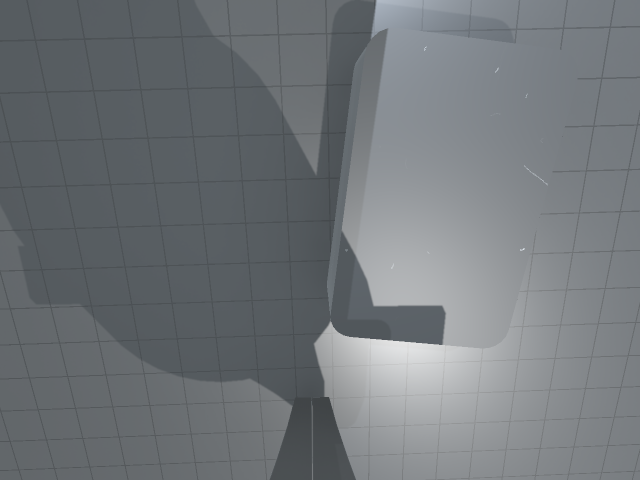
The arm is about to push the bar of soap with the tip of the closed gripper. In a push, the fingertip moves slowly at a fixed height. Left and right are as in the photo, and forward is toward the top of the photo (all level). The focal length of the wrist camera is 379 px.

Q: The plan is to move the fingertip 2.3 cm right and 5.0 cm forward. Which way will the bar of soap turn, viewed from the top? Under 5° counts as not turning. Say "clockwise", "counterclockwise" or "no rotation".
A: no rotation

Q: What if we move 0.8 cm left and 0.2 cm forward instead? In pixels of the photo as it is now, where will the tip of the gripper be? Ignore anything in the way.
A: [290, 404]
